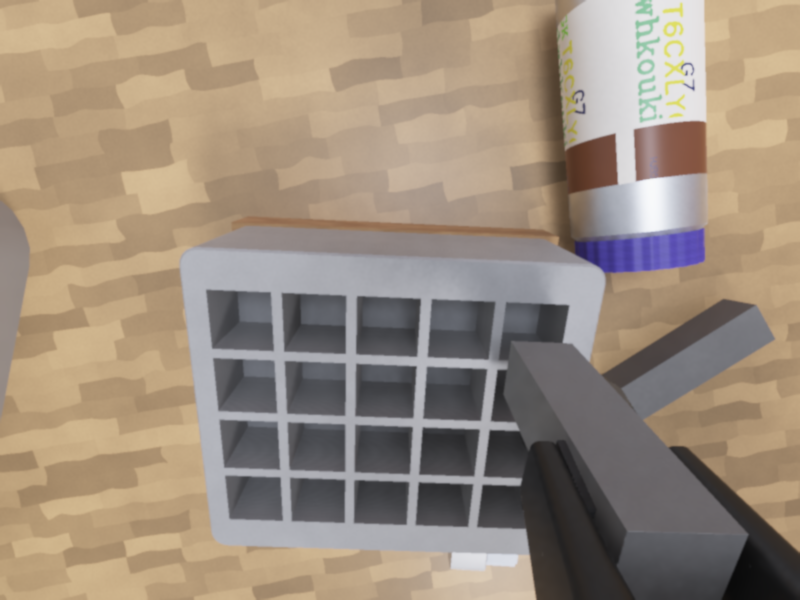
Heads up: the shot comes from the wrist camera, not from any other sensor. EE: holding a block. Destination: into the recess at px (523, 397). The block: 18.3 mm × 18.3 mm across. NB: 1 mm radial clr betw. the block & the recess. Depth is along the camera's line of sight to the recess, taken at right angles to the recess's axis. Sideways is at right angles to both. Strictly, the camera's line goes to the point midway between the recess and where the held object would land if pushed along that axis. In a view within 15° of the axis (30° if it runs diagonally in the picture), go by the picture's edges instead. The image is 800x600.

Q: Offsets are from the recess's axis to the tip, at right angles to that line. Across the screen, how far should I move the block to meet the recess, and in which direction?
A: 8 mm to the left
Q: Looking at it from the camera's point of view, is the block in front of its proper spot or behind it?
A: front
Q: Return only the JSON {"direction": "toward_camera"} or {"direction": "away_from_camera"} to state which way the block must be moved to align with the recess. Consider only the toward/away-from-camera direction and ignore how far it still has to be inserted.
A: {"direction": "away_from_camera"}
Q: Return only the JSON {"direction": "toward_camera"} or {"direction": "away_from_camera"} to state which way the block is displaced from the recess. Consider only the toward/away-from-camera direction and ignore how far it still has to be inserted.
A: {"direction": "toward_camera"}
